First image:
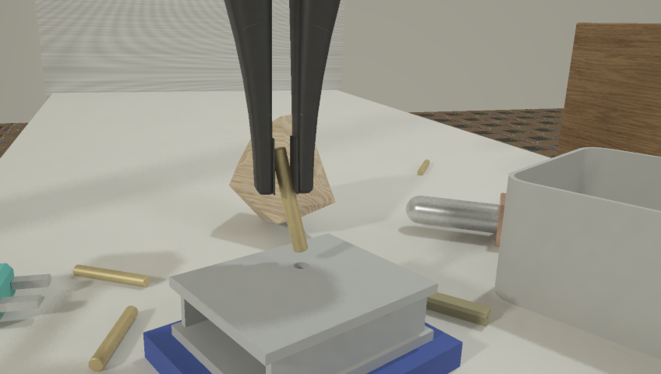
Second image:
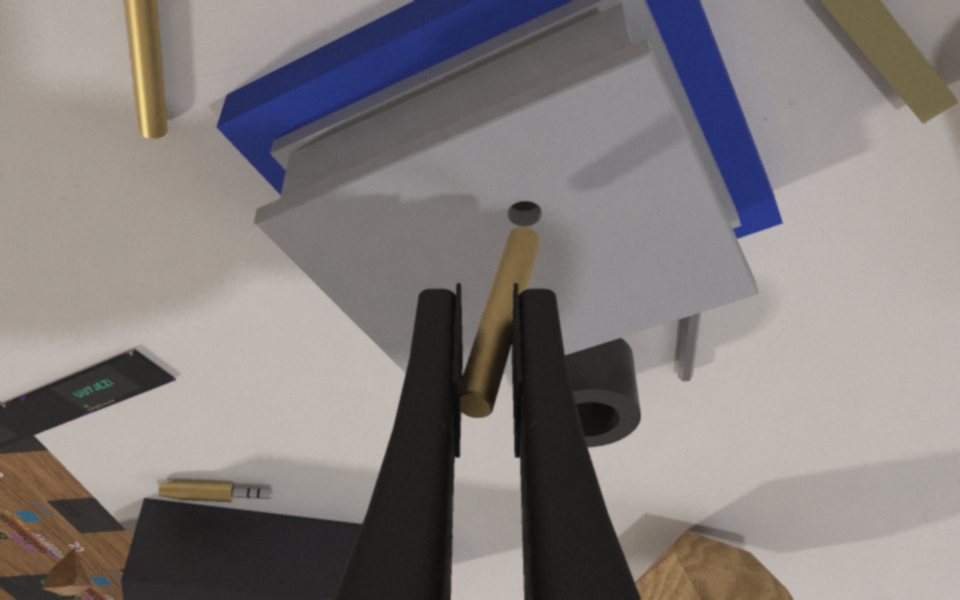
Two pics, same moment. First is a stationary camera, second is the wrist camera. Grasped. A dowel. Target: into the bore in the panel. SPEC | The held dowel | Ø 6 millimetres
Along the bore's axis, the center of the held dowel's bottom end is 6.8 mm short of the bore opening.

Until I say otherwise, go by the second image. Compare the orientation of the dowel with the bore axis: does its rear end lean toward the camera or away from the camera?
toward

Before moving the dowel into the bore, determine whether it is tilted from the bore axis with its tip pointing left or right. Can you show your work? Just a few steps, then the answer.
Tip at (524, 238)
30 mm back along its center line: (490, 349)
If it were straight, that would be at (529, 368)
The difference has a component of 37.5 px left
At about 6.15 px/mm, that's 37.5 / 6.15 = 6.1 mm
Its rear end leans asin(6.1 / 30) = 12° that way, so its tip points right
Final answer: right
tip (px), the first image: (301, 250)
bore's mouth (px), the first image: (301, 265)
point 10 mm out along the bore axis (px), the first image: (301, 242)
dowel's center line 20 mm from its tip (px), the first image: (290, 203)
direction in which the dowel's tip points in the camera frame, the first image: [0.20, 0.96, 0.19]
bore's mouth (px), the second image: (524, 213)
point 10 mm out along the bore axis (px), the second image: (526, 251)
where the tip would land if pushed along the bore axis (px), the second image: (523, 213)
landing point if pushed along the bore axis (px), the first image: (300, 265)
